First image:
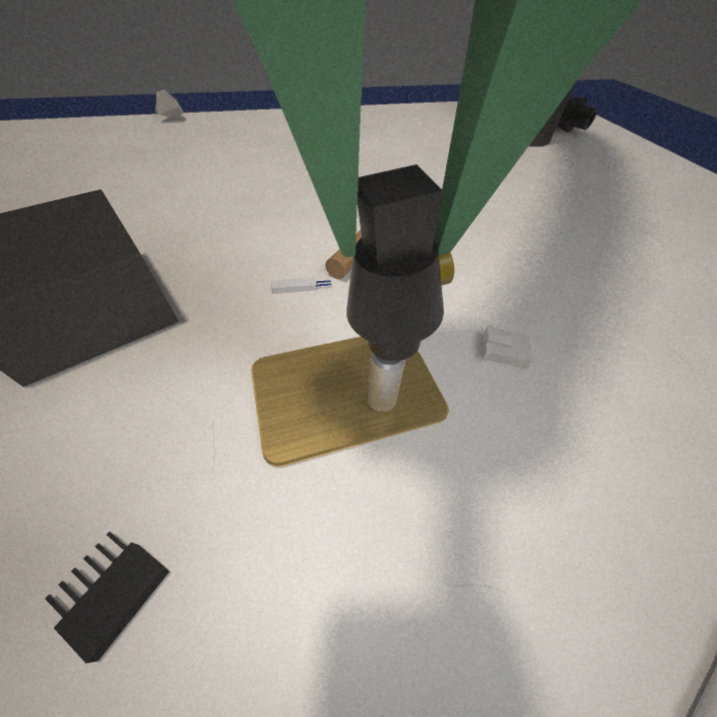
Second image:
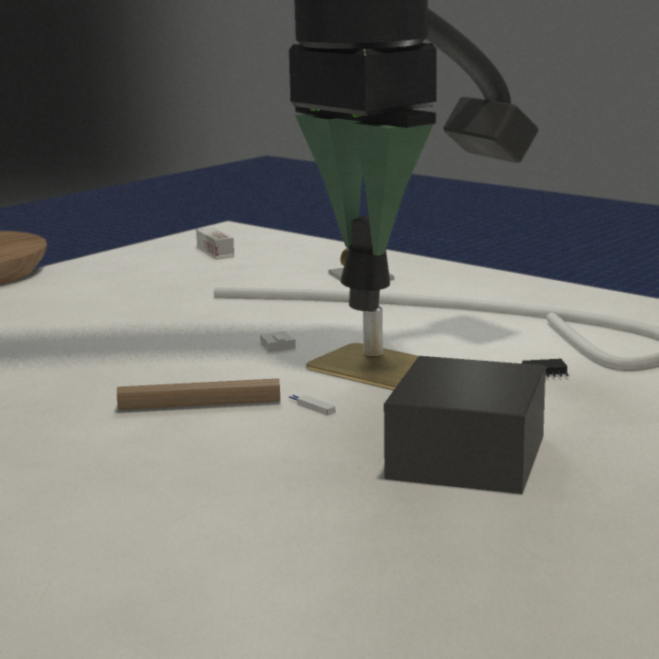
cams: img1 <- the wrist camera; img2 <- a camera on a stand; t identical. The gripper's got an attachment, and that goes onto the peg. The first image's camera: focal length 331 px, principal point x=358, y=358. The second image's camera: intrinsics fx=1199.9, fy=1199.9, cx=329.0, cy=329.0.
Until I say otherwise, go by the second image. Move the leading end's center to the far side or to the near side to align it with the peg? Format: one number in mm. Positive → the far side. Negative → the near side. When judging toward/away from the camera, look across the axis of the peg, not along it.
1.5
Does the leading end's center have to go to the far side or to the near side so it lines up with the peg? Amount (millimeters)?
Far side, 1.5 mm
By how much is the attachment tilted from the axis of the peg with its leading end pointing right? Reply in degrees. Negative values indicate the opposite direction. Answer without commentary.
-4
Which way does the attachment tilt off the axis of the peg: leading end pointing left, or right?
Left
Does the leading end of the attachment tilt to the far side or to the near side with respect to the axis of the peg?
Far side
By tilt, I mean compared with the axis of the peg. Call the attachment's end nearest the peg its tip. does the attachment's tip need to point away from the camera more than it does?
no
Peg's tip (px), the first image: x=389, y=354
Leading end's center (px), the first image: x=393, y=340
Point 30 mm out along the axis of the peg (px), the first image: x=401, y=277
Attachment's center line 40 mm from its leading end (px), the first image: x=395, y=226
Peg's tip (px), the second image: x=372, y=306
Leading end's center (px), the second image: x=363, y=306
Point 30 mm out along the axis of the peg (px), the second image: x=371, y=254
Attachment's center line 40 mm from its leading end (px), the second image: x=368, y=237
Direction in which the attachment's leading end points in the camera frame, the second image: [-0.05, 0.93, 0.37]
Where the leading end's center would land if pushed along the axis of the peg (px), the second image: x=363, y=307
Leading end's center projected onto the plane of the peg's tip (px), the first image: x=393, y=342
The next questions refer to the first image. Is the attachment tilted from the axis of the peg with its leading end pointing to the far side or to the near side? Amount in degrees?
Far side, 2°
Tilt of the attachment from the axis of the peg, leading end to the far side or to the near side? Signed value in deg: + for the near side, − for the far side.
-2
